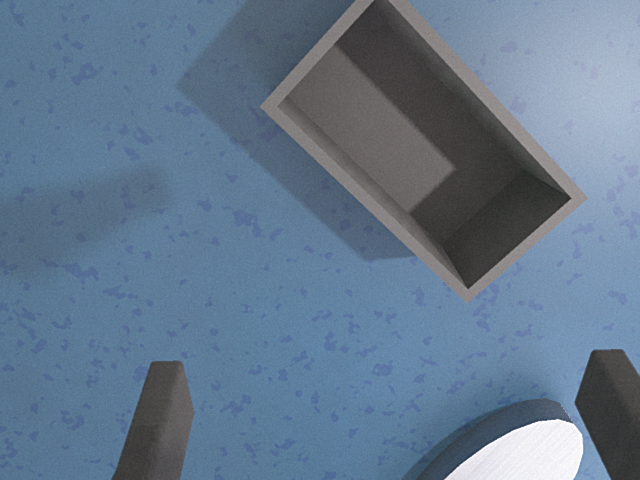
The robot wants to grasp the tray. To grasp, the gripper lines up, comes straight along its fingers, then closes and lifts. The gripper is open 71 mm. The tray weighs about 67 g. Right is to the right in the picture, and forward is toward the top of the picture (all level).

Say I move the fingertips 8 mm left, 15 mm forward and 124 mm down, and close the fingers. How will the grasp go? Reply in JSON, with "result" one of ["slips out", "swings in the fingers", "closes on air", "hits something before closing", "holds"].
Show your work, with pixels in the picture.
Open fingertips: (236, 168) and (423, 162)
Their height above the table: 26 mm
Way in: clear.
The fingers overlap it by 27 mm from their tips.
Width at the pads: 21 mm
Once gripped, the pads press on it head-on.
Weight: about 67 g
Center of mass: (414, 139)
The pads can hold that.
Answer: {"result": "holds"}

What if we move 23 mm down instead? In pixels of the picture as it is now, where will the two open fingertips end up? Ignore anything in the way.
(212, 327) and (535, 319)
